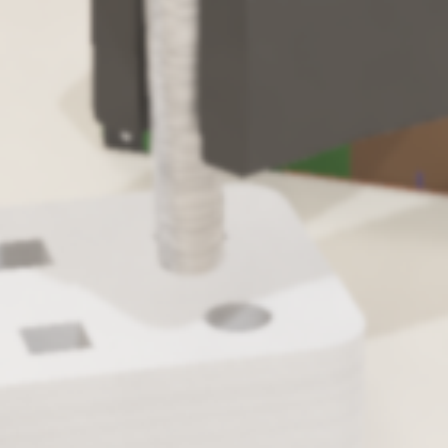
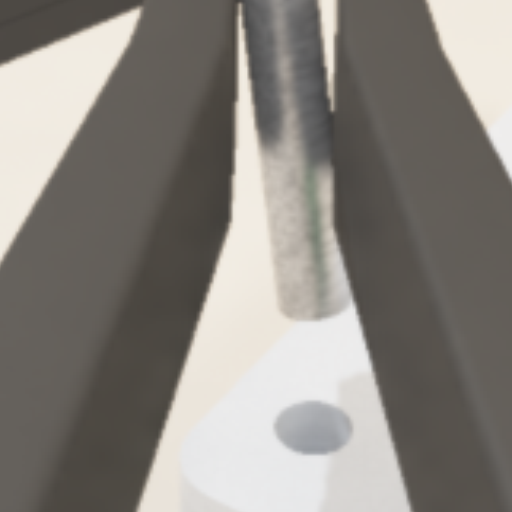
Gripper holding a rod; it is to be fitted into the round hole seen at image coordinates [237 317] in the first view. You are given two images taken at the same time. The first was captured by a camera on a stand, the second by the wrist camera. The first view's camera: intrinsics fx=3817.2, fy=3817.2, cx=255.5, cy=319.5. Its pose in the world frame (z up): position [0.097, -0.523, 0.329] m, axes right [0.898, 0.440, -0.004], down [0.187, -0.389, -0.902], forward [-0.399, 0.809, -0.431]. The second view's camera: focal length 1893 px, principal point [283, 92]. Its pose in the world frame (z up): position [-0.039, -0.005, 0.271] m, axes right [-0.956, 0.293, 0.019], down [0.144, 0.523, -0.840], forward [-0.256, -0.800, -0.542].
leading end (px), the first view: [191, 256]
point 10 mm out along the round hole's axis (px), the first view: [237, 242]
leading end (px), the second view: [314, 302]
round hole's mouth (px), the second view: [313, 427]
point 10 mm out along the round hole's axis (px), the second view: [315, 357]
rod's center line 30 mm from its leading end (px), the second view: [284, 47]
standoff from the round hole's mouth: 10.8 mm
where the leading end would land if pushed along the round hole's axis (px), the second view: [311, 377]
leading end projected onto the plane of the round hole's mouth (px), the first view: [192, 338]
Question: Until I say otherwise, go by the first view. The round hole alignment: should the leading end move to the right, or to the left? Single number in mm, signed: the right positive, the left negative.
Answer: +5.5
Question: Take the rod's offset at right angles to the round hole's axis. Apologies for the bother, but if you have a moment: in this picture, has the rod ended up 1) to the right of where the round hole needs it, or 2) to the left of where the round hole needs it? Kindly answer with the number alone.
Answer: 2
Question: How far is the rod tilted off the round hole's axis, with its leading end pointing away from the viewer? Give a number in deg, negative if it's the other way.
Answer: +11.6
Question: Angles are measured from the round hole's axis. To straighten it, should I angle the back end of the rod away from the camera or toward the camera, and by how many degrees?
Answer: Away from the camera, 11.6 degrees
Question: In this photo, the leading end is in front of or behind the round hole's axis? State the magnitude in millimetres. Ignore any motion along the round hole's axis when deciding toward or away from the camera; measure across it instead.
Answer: in front, 5.8 mm
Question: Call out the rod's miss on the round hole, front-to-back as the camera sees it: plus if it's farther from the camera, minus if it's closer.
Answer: -5.8 mm
